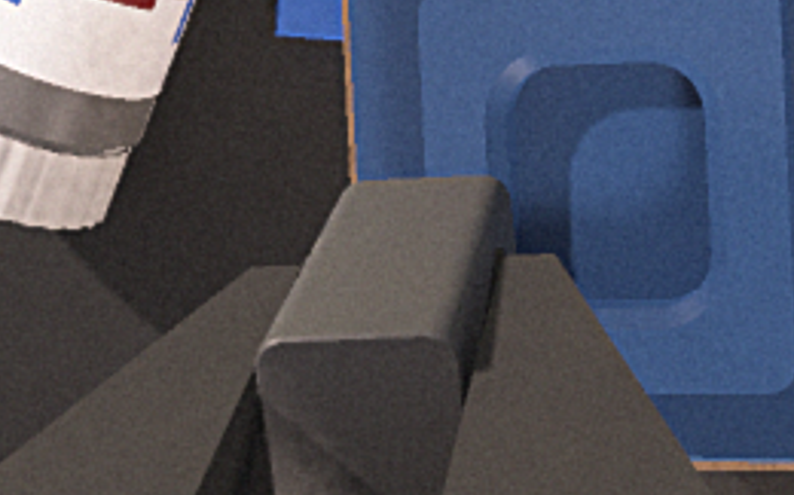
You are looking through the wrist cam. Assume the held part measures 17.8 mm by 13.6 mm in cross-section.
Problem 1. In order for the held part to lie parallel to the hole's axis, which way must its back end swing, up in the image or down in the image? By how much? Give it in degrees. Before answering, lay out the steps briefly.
Leading end at (434, 280)
20 mm back along its center line: (387, 408)
If it were straight, that would be at (354, 340)
The difference has a component of 69.0 px down in the image
At about 14.41 px/mm, that's 69.0 / 14.41 = 4.8 mm
Its back end leans asin(4.8 / 20) = 14° that way, so its leading end points up in the image
Answer: 14° up
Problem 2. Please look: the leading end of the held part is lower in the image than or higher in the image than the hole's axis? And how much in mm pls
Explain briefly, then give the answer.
Leading end at (434, 280), hole at (604, 188)
Gap along the axis ≈ 36.6 mm
Pushed straight in, it lands at (536, 205)
Its miss has a component of 18.3 px down in the image
Scale that way ≈ 10.09 px/mm
Offset = 18.3 / 10.09 = 1.8 mm
Answer: 1.8 mm lower
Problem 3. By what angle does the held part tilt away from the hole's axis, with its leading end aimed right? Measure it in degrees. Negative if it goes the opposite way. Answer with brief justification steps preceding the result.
Leading end at (434, 280)
20 mm back along its center line: (387, 408)
If it were straight, that would be at (354, 340)
The difference has a component of 29.7 px right
At about 13.94 px/mm, that's 29.7 / 13.94 = 2.1 mm
Its back end leans asin(2.1 / 20) = 6° that way, so its leading end points left
Answer: -6
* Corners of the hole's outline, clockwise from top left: (499, 68), (699, 62), (711, 311), (510, 312)
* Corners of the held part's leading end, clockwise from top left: (337, 180), (508, 172), (529, 378), (363, 385)
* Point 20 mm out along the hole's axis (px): (562, 224)
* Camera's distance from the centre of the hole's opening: 18.3 cm
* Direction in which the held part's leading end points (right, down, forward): [0.07, -0.26, 0.96]
